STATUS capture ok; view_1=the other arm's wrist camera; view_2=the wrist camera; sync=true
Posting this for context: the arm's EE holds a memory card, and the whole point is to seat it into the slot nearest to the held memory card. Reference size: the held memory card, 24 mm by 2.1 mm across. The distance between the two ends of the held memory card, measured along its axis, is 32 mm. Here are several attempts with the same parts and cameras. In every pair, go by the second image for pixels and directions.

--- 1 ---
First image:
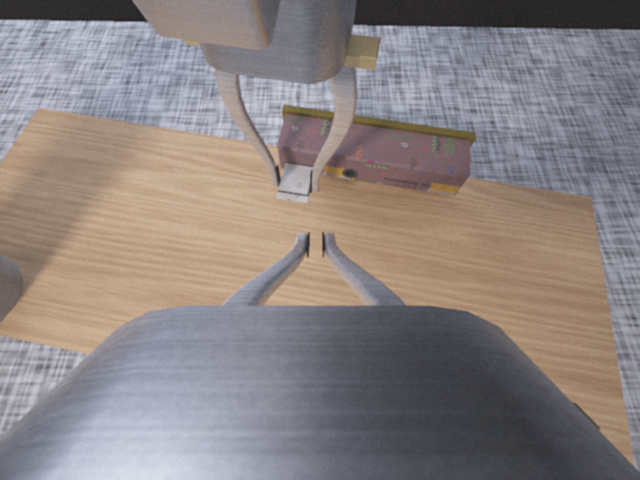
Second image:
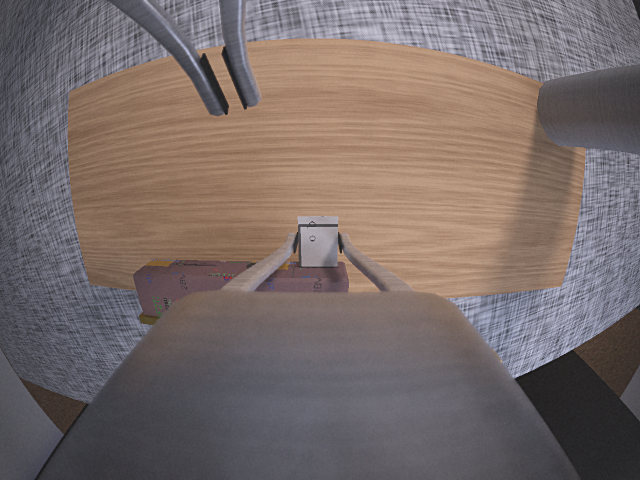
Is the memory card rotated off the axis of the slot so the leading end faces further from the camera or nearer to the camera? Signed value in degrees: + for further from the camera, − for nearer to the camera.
0.0
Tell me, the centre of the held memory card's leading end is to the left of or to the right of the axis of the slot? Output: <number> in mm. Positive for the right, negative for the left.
0.0
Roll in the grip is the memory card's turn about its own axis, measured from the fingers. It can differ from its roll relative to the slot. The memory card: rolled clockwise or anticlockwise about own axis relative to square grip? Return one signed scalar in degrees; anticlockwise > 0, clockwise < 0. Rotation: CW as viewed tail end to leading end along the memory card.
0.0
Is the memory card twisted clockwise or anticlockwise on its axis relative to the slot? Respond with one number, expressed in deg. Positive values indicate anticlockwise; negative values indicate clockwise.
0.0
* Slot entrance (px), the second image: x=318, y=266
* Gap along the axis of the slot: 0.2 mm

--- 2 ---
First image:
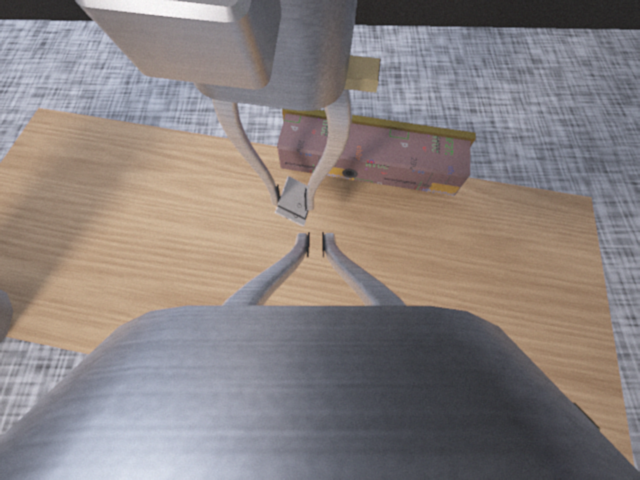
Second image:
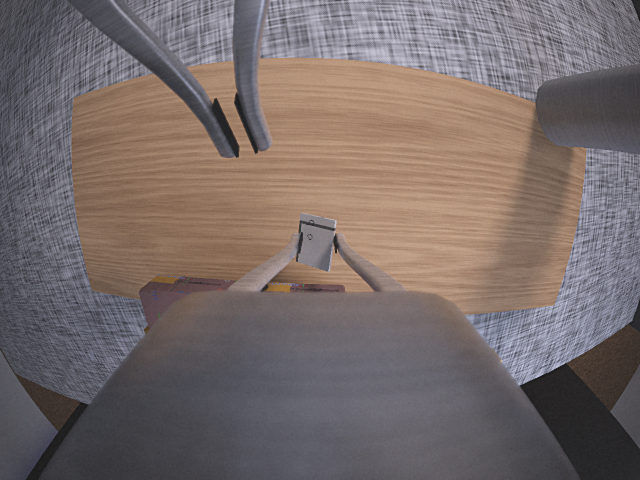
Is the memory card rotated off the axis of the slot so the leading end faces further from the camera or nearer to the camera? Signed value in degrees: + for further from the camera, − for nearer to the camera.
-1.1
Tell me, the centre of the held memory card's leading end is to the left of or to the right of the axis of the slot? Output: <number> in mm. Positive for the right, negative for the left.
-4.7
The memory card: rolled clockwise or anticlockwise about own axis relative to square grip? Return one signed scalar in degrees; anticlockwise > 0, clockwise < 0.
-29.7
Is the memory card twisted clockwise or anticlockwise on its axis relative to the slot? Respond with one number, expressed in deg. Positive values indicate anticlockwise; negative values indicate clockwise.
-29.8
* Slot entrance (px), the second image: x=319, y=289
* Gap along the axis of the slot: 17.3 mm
